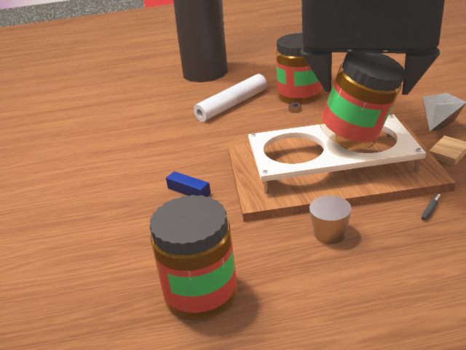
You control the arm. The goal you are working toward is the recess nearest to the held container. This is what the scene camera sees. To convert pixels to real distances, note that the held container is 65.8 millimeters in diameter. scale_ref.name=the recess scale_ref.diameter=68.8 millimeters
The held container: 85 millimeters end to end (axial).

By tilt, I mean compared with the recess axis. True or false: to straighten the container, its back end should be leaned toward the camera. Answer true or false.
false
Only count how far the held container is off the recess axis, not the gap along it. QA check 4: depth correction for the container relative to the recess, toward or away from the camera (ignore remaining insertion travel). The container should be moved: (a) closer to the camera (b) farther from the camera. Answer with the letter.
b
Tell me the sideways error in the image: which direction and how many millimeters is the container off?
Left, 20.6 mm
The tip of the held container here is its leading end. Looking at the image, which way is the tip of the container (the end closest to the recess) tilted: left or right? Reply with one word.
left
